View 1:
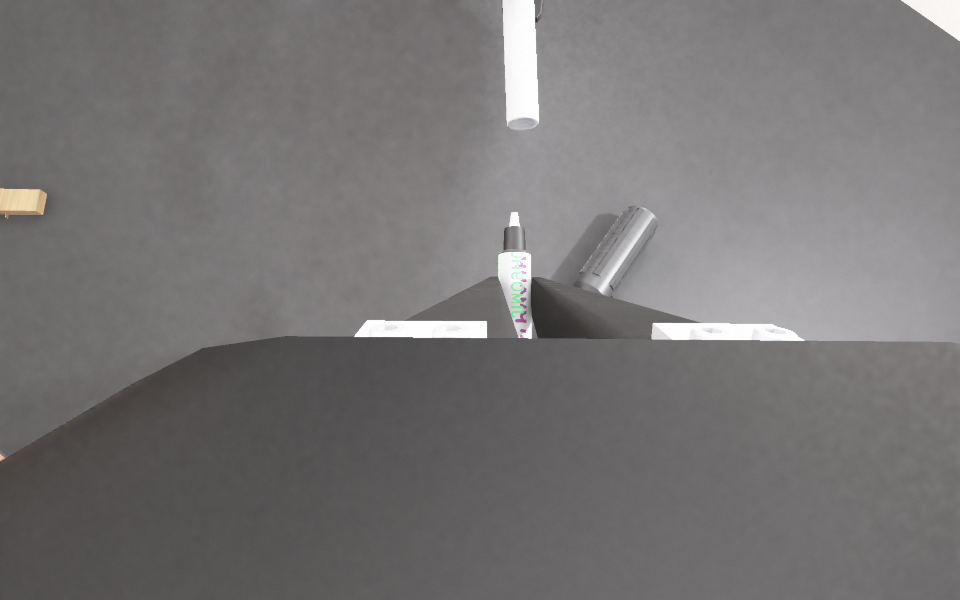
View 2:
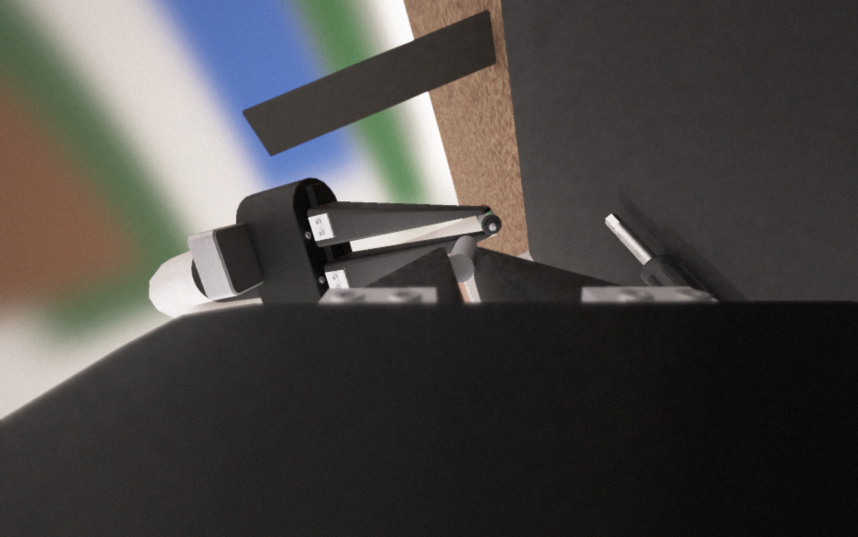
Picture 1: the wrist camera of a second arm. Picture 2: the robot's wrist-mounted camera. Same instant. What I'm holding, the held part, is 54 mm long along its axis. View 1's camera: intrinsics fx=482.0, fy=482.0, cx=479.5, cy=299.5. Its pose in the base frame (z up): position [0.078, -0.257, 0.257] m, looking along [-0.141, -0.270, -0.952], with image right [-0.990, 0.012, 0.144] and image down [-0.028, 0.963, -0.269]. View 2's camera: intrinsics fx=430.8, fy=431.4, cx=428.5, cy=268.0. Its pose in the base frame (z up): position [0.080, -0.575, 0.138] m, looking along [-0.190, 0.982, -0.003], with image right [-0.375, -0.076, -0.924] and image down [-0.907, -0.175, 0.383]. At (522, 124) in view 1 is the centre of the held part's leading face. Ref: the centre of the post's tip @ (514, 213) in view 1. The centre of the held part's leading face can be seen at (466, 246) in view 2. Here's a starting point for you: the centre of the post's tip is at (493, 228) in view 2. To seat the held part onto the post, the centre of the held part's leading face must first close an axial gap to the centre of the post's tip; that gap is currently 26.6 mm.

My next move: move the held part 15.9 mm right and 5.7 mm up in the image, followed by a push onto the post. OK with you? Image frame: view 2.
Not yet. Swing the held part's back end 5 deg right, pivoting on its leading end. Then make that move, and guide it straight on.
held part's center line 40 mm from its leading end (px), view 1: (518, 13)
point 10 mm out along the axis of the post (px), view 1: (514, 187)
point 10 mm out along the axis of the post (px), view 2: (495, 230)
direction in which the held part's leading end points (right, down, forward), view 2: [0.13, -0.20, 0.97]
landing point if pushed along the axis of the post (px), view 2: (465, 238)
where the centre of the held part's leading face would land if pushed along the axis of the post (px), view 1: (523, 197)
